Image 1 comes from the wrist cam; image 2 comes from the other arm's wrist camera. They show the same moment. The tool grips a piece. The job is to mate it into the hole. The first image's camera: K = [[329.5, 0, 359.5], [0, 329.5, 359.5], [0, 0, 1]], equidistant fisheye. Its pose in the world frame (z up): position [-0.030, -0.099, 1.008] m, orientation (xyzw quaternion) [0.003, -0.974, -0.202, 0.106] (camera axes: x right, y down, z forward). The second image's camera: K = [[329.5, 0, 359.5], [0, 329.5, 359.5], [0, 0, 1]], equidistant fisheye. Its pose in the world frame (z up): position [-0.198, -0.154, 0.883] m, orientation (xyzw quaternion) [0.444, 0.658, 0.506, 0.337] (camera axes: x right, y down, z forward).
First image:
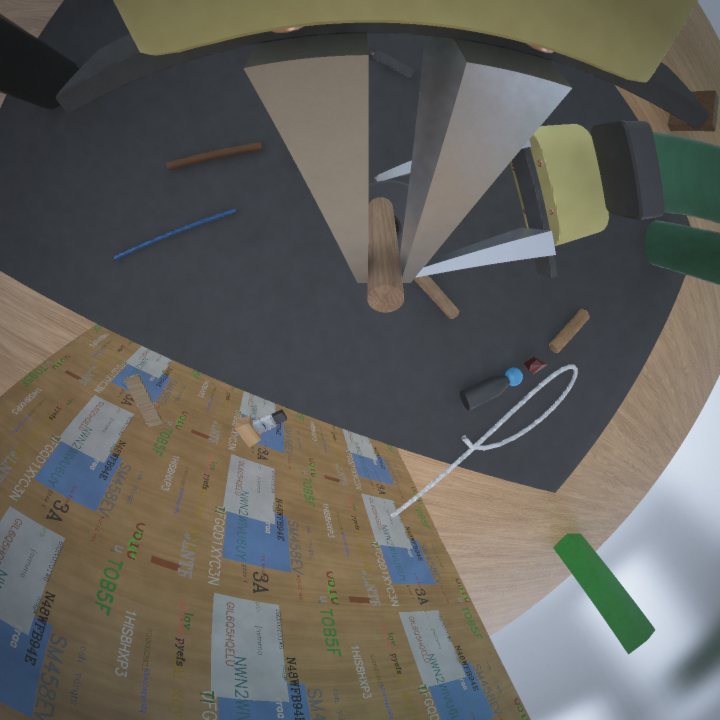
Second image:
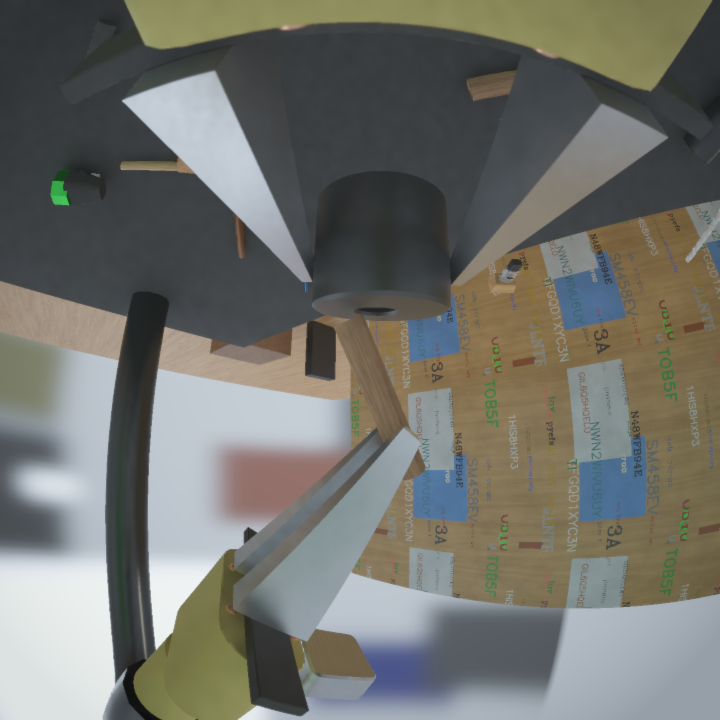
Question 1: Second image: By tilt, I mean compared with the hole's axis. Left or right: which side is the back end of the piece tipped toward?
Right
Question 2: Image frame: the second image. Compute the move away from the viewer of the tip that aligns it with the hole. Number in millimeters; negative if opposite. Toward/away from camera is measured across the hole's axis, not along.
1.8
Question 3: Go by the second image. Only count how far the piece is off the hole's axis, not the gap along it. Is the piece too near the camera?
Yes
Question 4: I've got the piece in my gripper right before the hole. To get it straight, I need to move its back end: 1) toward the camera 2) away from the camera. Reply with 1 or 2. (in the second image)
1
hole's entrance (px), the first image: (383, 229)
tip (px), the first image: (380, 208)
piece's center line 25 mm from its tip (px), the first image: (381, 230)
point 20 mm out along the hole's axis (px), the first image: (386, 231)
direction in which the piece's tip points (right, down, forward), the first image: [0.02, -0.79, 0.61]
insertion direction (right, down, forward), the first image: [0.01, -0.45, 0.89]
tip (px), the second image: (348, 320)
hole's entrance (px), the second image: (376, 311)
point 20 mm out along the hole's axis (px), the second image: (375, 358)
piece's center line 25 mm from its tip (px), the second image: (371, 374)
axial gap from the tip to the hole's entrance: 4.2 mm
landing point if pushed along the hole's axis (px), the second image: (348, 310)
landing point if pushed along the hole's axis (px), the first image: (380, 208)
